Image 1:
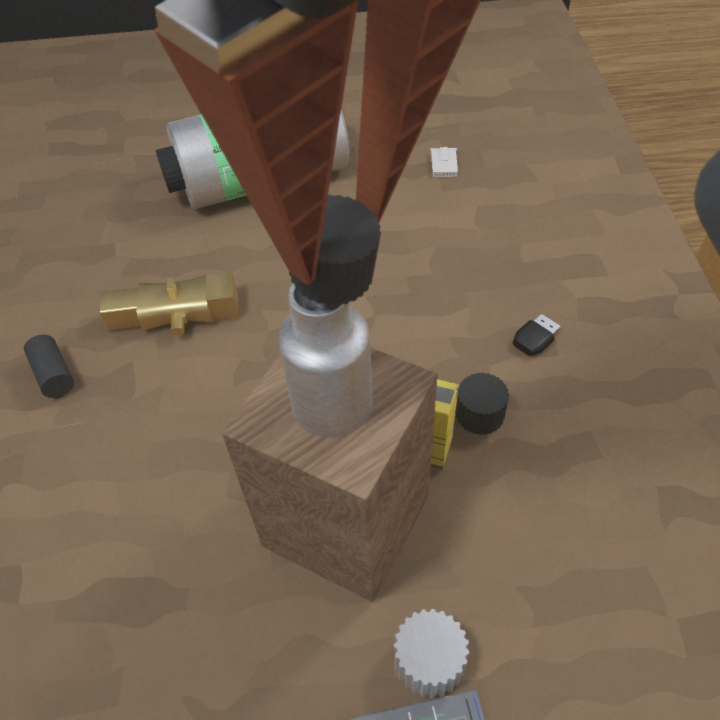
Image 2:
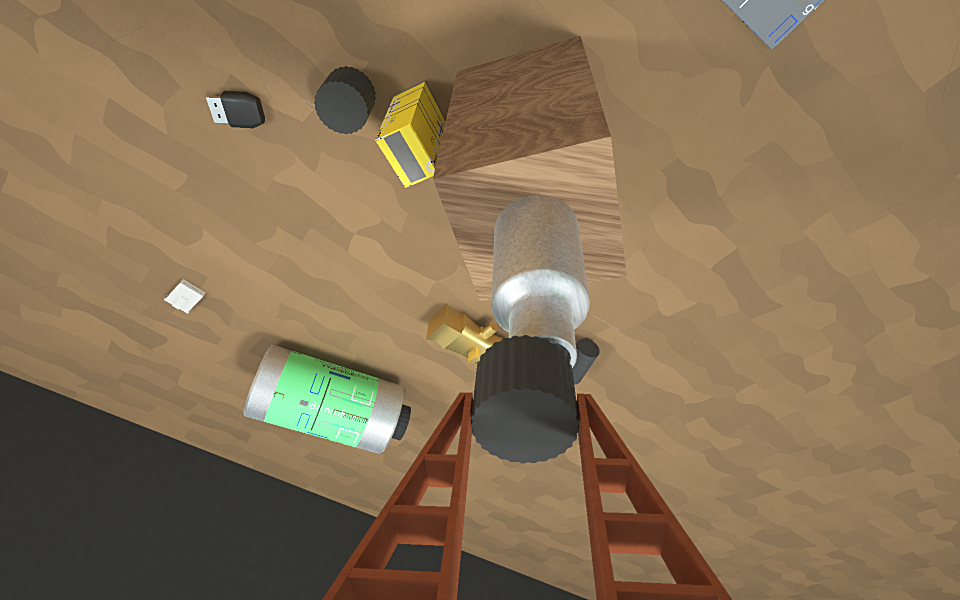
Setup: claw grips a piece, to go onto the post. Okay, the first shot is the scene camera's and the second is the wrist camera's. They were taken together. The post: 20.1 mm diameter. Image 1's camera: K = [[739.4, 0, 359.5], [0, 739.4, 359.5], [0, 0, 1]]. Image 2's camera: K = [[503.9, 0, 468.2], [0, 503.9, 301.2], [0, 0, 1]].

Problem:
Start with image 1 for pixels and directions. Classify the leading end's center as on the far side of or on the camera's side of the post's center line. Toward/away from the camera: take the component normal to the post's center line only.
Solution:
Far side

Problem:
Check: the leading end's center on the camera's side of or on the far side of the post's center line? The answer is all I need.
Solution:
Far side

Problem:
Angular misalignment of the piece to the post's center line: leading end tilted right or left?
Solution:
Left

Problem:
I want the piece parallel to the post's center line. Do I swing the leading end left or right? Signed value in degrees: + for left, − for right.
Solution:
-7

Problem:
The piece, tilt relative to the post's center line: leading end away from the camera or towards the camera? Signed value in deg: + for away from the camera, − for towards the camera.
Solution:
7

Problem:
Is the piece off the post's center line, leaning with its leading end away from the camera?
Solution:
Yes
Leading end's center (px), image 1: (331, 271)
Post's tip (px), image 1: (318, 292)
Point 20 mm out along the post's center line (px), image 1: (313, 248)
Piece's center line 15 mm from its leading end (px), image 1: (334, 240)
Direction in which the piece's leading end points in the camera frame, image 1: [-0.10, 0.52, 0.85]
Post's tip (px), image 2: (542, 359)
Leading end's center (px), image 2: (523, 372)
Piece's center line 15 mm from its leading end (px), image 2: (524, 411)
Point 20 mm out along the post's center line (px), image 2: (545, 416)
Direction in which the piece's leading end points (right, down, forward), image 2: [0.08, -0.56, 0.83]
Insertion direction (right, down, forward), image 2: [0.07, -0.69, 0.72]
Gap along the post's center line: 6.1 mm
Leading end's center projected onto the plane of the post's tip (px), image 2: (523, 356)
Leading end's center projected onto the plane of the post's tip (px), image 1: (332, 284)

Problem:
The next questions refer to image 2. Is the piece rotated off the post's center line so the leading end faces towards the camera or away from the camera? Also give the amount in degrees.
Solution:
10 degrees away

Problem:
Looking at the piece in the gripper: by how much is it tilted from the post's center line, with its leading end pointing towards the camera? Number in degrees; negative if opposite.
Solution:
-10

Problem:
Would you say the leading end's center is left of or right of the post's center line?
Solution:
Left

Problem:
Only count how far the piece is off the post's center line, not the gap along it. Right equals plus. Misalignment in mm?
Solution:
-5.6 mm
